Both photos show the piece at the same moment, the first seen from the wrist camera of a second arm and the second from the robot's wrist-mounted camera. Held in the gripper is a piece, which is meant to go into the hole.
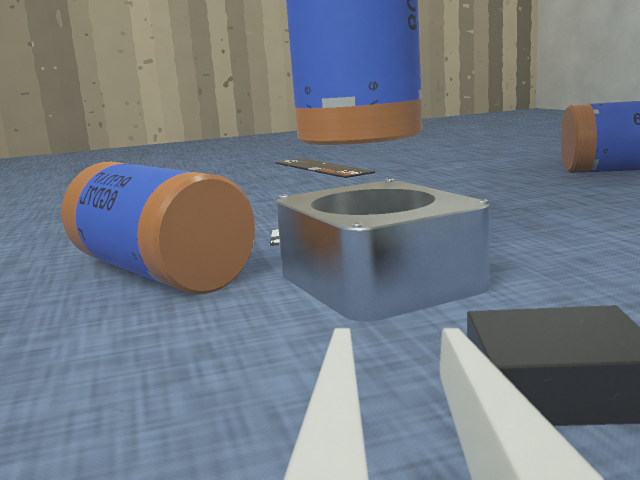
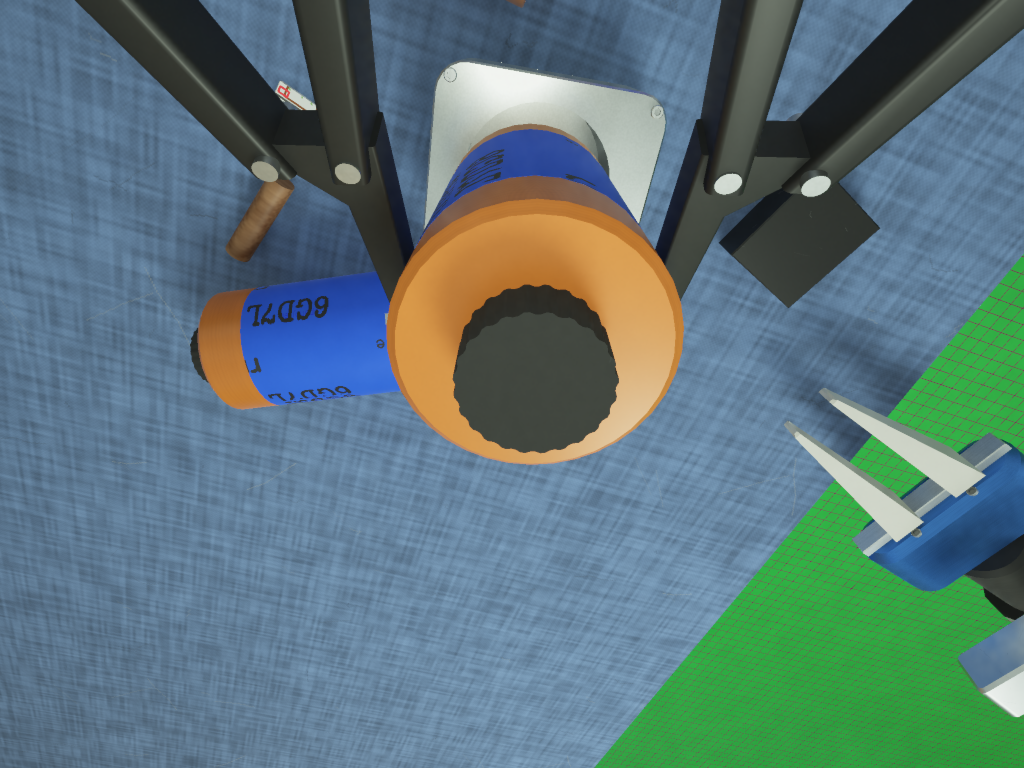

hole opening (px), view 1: (372, 200)
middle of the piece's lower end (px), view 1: (359, 137)
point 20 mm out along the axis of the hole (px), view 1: (370, 158)
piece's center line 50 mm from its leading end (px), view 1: (353, 22)
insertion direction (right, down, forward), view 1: [0.07, 0.96, 0.26]
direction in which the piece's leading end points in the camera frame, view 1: [0.07, 0.97, 0.25]
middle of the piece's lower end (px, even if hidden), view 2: (528, 212)
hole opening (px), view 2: (535, 184)
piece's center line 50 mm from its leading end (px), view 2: (530, 259)
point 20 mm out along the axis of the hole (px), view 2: (537, 196)
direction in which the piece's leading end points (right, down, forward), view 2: [0.02, -0.52, 0.85]
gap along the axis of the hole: 30 mm
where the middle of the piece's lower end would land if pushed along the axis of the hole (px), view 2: (526, 192)
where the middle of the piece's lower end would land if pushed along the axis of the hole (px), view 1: (363, 200)
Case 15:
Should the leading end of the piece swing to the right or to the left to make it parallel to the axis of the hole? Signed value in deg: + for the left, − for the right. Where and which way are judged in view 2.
+0.7
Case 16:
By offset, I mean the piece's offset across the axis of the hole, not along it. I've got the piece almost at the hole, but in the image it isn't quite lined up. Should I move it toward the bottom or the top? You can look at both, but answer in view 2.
top
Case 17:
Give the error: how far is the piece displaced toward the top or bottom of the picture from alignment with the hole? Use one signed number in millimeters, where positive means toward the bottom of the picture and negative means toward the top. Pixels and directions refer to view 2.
+3 mm
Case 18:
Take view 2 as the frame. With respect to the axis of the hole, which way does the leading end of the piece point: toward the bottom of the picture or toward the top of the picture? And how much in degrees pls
up, 0.2°
